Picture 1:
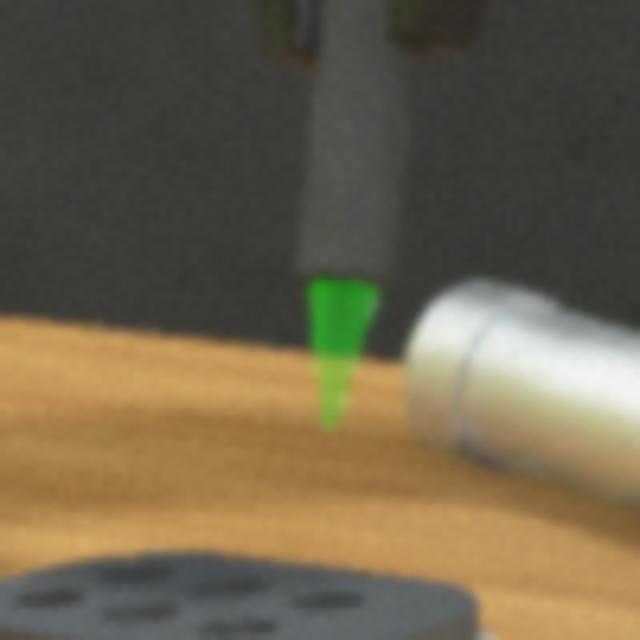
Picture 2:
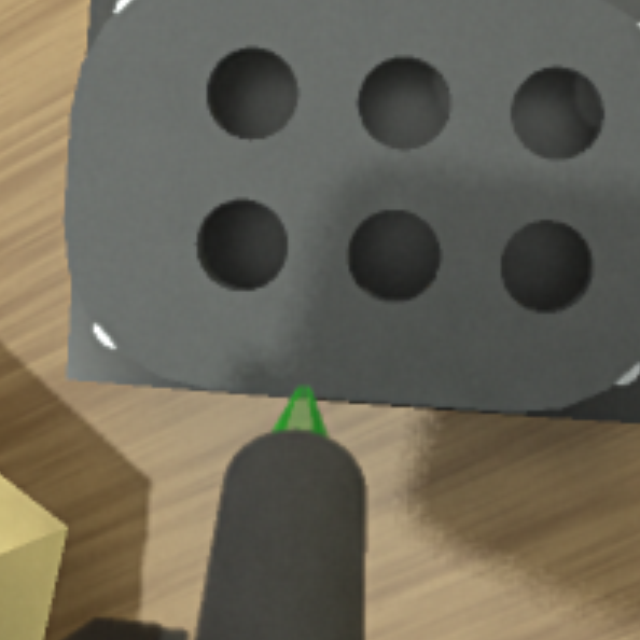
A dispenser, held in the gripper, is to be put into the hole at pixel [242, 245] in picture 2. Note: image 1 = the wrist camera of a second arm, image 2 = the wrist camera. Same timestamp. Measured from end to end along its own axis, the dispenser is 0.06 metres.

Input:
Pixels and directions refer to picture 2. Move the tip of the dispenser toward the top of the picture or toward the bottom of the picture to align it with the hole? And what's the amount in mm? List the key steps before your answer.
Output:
Tip at [303, 393], hole at [242, 245]
Gap along the axis ≈ 18.4 mm
Pushed straight in, it lands at [319, 370]
Its miss has a component of 124.3 px toward the bottom of the picture
Scale that way ≈ 9.62 px/mm
Offset = 124.3 / 9.62 = 12.9 mm
So: Up, 12.9 mm
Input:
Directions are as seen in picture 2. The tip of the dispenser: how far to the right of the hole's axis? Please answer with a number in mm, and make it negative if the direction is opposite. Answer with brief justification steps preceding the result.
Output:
Tip at [303, 393], hole at [242, 245]
Gap along the axis ≈ 18.4 mm
Pushed straight in, it lands at [319, 370]
Its miss has a component of 77.5 px to the right
Scale that way ≈ 9.6 px/mm
Offset = 77.5 / 9.6 = 8.1 mm
So: 8.1
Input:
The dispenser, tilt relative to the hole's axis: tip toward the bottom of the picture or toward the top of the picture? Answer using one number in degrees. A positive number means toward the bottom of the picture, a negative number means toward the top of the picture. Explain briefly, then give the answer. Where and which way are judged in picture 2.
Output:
Tip at [303, 393]
30 mm back along its center line: [287, 567]
If it were straight, that would be at [267, 447]
The difference has a component of 123.1 px toward the bottom of the picture
At about 13.1 px/mm, that's 123.1 / 13.1 = 9.4 mm
Its back end leans asin(9.4 / 30) = 18° that way, so its tip points toward the top of the picture
So: -18
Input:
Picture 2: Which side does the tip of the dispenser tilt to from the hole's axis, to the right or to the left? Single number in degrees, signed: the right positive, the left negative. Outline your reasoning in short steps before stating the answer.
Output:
Tip at [303, 393]
30 mm back along its center line: [287, 567]
If it were straight, that would be at [267, 447]
The difference has a component of 17.5 px to the right
At about 13.38 px/mm, that's 17.5 / 13.38 = 1.3 mm
Its back end leans asin(1.3 / 30) = 2° that way, so its tip points to the left
So: -2
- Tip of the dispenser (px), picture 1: [329, 428]
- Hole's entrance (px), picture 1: [326, 601]
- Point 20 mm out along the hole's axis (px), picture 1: [317, 436]
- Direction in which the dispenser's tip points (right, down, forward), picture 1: [-0.11, 0.99, -0.07]
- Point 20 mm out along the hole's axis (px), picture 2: [214, 254]
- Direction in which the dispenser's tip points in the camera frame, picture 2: [0.06, -0.34, 0.94]
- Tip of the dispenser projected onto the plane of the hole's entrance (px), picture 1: [337, 573]
